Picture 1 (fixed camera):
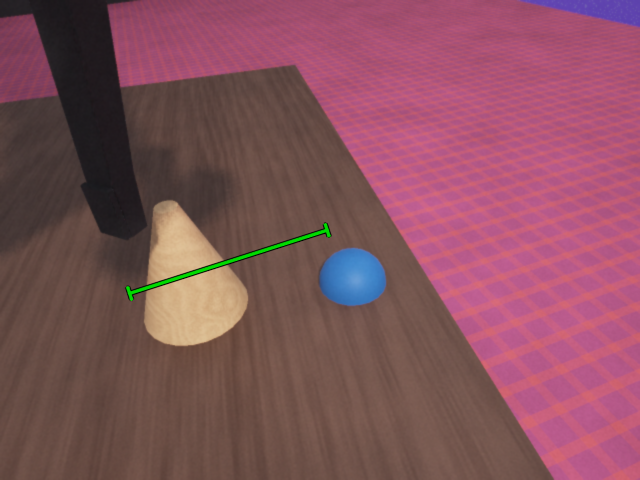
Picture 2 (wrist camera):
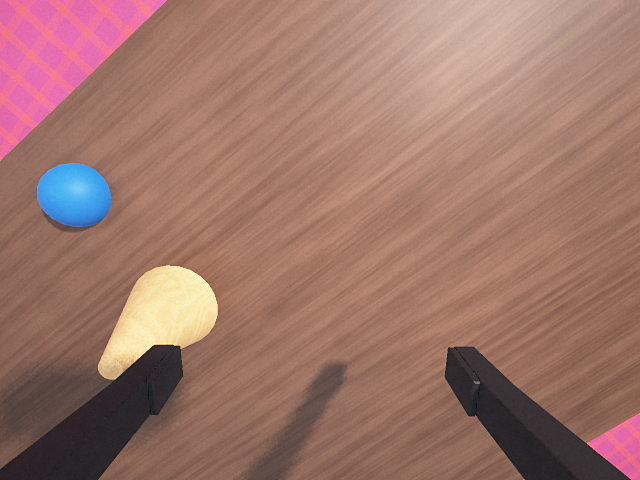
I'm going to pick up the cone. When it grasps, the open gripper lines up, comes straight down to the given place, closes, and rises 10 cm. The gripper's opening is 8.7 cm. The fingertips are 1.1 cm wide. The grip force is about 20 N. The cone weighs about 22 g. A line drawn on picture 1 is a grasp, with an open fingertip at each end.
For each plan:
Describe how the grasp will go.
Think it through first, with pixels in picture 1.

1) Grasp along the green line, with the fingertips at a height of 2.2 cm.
Open fingertips: (129, 293) and (327, 230)
Way in: clear.
The fingers overlap it by 3.1 cm from their tips.
Width at the pads: 2.9 cm
Once gripped, the pads press on it about 20° from head-on.
Weight: about 22 g
Center of mass: (188, 278), 0.5 cm horizontally from the middle of where it's gripped
The pads can hold that.
Answer: It's held firmly, and lifts cleanly.
